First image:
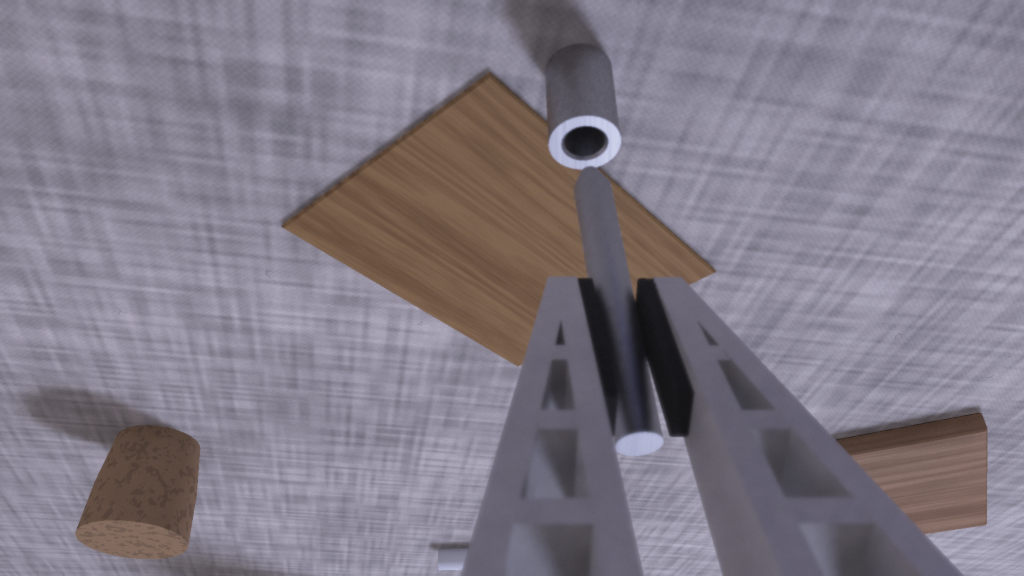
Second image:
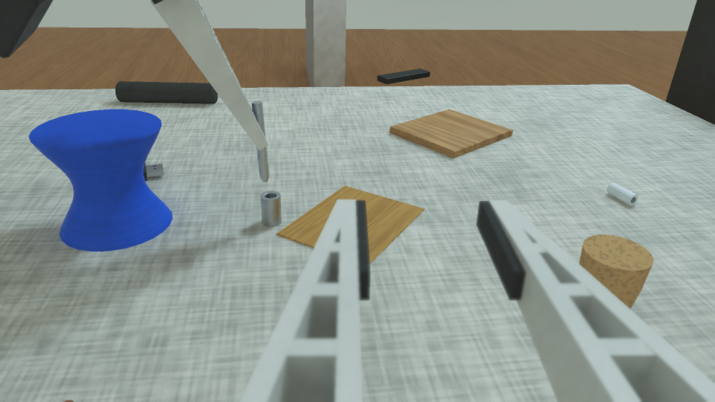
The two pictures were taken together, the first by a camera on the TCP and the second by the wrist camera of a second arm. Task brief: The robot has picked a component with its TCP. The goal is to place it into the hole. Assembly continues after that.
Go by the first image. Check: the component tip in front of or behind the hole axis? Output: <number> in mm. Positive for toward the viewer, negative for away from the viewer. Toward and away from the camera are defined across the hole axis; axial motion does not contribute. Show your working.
The first image: leading end at (589,172), hole at (584,143)
The second image: leading end at (265,181), hole at (270,195)
Let g be the gap along the axis, d the offset away from the first image's camera, and s the offset to the right in the first image
s ≈ 0.3 mm
In the first image it looks 4.7 mm out along the axis: 0.69 g + 0.73 d = 4.7
In the second image it looks -2.7 mm across the axis (right is positive): 0.96 d - 0.28 s = -2.7
Solving: g = 9.7 mm, d = -2.7 mm
Answer: 2.7
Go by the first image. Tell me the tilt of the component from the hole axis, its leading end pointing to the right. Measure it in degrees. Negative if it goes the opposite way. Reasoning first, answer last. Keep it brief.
Leading end at (589,172)
30 mm back along its center line: (616,320)
If it were straight, that would be at (603,325)
The difference has a component of 13.6 px to the right
At about 7.2 px/mm, that's 13.6 / 7.2 = 1.9 mm
Its tail end leans asin(1.9 / 30) = 4° that way, so its leading end points to the left
Answer: -4
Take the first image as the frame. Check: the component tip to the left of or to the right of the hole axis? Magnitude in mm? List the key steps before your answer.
Leading end at (589,172), hole at (584,143)
Gap along the axis ≈ 9.8 mm
Pushed straight in, it lands at (585,131)
Its miss has a component of 2.0 px to the right
Scale that way ≈ 5.9 px/mm
Offset = 2.0 / 5.9 = 0.3 mm
Answer: right, 0.3 mm
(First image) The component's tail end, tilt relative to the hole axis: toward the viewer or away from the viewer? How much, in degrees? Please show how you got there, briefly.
Leading end at (589,172)
30 mm back along its center line: (616,320)
If it were straight, that would be at (603,325)
The difference has a component of 3.4 px toward the viewer
At about 4.05 px/mm, that's 3.4 / 4.05 = 0.8 mm
Its tail end leans asin(0.8 / 30) = 2° that way, so its leading end points away from the viewer
Answer: toward, 2 deg
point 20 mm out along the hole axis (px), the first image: (592,231)
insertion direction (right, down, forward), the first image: [-0.01, -0.79, 0.61]
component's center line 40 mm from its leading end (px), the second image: (258,118)
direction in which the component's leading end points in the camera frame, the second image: [0.02, 0.90, 0.43]
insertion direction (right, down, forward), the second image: [-0.03, 0.88, 0.47]
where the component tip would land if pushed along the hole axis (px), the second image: (266,195)
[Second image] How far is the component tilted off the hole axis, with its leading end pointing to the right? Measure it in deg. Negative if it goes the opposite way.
3
